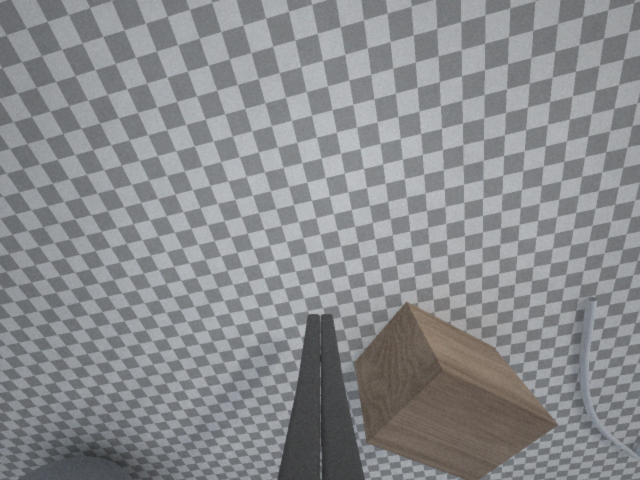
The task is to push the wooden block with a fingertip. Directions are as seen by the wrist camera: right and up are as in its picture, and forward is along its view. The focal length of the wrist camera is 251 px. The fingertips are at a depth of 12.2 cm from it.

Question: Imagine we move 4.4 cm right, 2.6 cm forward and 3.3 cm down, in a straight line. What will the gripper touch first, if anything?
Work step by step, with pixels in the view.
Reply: Path of the gripper's tip: [320, 322] to [394, 364]
Height above the table: 2.6 cm to 1.5 cm
After 4.0 cm, a finger hits the wooden block at [399, 412].
Answer: The wooden block
